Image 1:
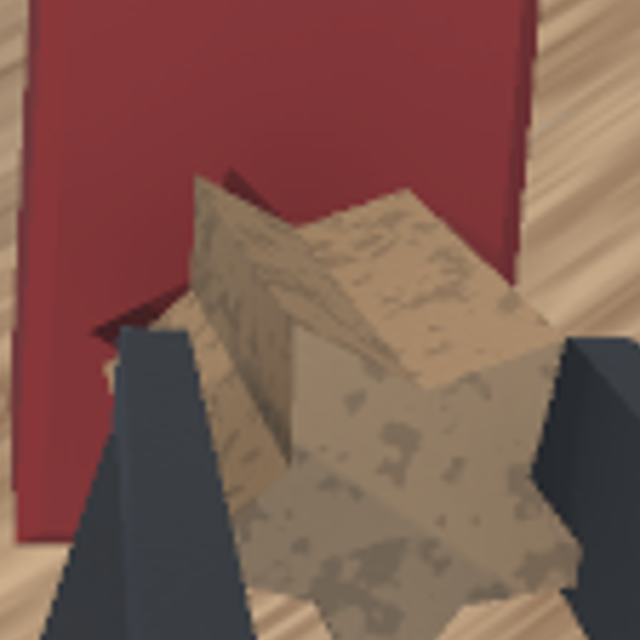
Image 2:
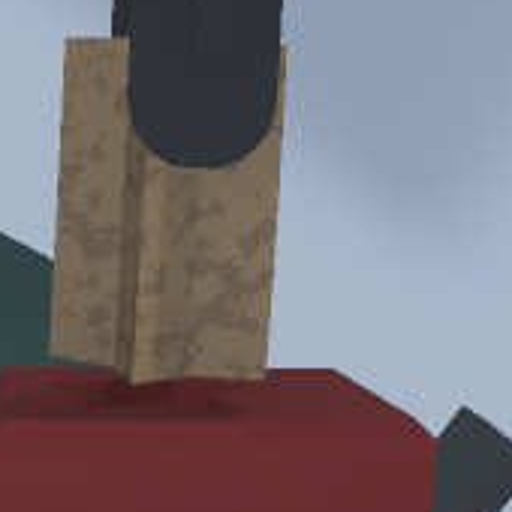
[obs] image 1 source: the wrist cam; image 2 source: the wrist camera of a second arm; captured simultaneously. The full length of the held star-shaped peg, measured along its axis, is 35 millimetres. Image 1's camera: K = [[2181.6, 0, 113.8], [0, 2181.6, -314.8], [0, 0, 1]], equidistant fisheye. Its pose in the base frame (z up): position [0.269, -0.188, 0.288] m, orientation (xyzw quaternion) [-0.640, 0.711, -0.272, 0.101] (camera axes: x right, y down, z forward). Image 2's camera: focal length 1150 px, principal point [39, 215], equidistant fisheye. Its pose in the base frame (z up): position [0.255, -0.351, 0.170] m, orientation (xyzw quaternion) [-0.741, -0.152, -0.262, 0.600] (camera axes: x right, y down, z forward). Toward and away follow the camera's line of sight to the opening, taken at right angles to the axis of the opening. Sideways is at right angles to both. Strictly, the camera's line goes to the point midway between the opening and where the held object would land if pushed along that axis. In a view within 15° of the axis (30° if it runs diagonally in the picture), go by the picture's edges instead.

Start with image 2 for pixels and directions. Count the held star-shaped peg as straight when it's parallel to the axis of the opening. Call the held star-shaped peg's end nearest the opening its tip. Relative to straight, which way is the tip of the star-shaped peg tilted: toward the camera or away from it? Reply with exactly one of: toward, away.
away

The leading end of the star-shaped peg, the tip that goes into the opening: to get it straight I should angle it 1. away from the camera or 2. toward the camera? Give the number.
2

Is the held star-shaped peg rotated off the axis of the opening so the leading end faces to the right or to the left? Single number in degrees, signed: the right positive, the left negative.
-2

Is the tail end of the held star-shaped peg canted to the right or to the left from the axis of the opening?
right

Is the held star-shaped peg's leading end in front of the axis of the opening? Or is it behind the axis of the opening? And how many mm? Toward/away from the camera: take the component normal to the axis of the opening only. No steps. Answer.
0 mm

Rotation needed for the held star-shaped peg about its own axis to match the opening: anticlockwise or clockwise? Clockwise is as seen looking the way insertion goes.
clockwise

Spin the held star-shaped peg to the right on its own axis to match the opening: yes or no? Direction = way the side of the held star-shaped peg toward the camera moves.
no
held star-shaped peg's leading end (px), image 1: [283, 325]
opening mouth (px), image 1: [274, 336]
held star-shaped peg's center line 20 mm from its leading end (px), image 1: [345, 420]
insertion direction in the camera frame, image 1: [-0.06, -0.03, 1.00]
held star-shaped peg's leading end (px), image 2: [163, 361]
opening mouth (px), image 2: [144, 391]
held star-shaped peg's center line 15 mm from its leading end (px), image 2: [172, 227]
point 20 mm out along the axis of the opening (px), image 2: [149, 211]
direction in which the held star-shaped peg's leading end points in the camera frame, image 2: [-0.05, 1.00, 0.09]
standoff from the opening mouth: 3 mm
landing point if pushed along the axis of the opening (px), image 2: [162, 391]
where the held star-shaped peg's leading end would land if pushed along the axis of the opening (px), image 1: [276, 309]
